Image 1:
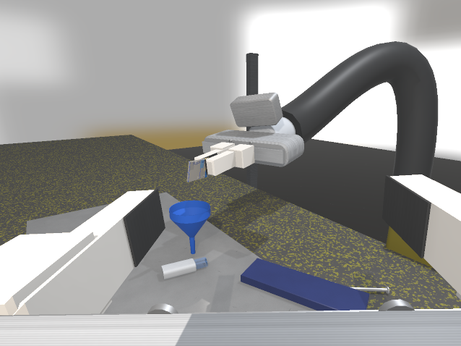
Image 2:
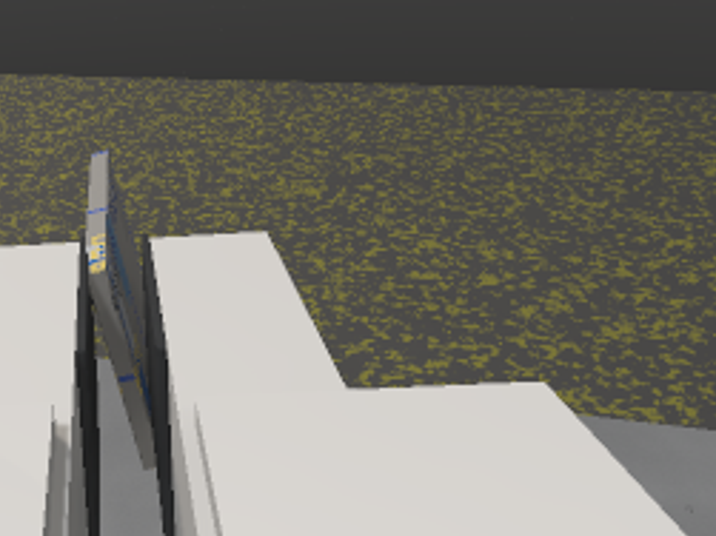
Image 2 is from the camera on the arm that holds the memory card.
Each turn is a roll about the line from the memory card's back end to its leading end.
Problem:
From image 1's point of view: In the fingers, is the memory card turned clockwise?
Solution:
Yes
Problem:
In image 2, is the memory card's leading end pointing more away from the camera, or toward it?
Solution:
Away
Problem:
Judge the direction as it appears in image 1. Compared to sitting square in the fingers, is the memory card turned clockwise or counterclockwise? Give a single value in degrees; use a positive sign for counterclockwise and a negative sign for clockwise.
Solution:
-12
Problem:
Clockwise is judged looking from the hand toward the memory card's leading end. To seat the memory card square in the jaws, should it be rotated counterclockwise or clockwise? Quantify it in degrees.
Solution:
12° clockwise
